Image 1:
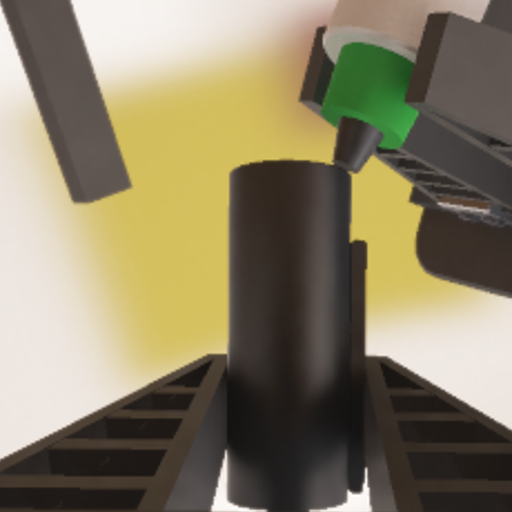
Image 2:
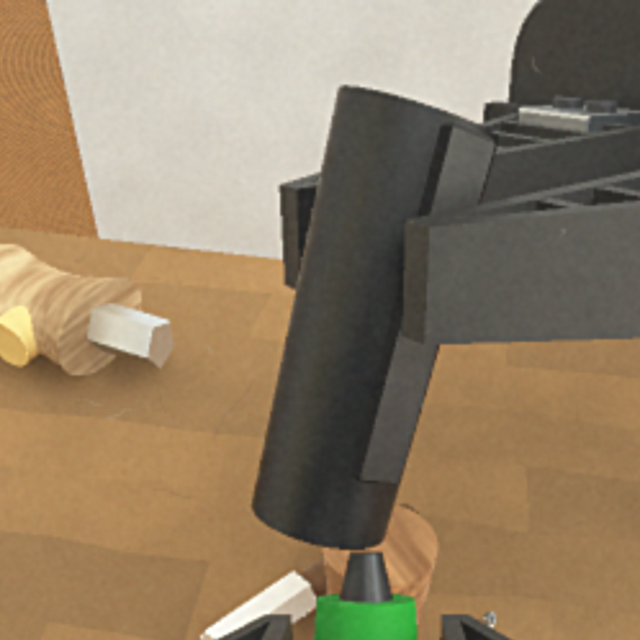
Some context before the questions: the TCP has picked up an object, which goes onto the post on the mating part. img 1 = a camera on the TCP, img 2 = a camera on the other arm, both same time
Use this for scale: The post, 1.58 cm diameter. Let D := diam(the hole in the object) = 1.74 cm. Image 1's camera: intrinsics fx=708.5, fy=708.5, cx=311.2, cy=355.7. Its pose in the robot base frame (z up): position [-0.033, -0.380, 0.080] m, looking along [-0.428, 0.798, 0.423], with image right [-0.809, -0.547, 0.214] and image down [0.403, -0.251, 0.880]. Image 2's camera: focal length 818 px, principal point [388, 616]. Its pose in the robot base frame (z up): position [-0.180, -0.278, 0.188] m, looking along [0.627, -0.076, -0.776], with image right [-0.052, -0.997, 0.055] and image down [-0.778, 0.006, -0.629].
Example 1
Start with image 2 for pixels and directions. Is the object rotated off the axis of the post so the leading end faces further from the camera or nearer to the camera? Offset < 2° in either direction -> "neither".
Further
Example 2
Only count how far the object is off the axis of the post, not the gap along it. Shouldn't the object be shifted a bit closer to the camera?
Yes
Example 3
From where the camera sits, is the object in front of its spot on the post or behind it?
behind
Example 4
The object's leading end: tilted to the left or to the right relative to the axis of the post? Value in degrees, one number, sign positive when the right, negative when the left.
-14
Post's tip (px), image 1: [345, 166]
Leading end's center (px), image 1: [290, 175]
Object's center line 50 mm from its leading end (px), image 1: [287, 477]
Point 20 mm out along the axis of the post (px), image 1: [298, 281]
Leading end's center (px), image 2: [318, 521]
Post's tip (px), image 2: [366, 552]
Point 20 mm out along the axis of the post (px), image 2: [366, 408]
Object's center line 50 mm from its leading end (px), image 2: [411, 146]
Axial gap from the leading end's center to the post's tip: 4.1 mm
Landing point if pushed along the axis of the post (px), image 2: [318, 549]
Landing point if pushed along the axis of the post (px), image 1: [300, 151]
